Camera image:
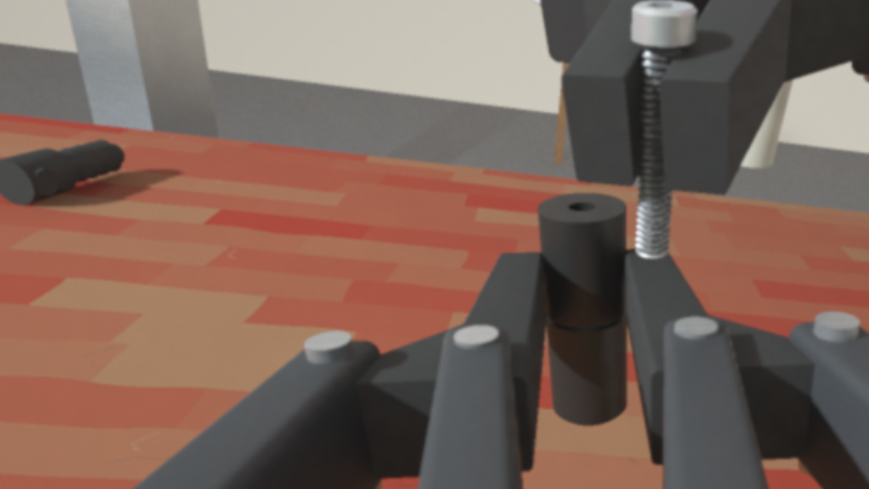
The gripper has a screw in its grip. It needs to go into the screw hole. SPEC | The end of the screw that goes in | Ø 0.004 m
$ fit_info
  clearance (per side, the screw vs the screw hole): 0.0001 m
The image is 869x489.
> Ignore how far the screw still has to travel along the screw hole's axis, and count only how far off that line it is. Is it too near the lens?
Yes

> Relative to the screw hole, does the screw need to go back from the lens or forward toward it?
Back from the lens, 26 mm.

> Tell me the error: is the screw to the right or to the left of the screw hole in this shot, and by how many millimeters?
To the right, 9 millimeters

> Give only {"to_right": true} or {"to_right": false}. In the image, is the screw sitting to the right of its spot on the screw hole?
{"to_right": true}

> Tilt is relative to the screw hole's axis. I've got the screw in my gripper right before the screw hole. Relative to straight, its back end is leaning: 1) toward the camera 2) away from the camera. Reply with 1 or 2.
1

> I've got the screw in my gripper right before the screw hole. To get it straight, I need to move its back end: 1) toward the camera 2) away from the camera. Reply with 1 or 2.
2

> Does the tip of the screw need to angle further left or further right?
Further right

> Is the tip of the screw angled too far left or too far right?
Too far left
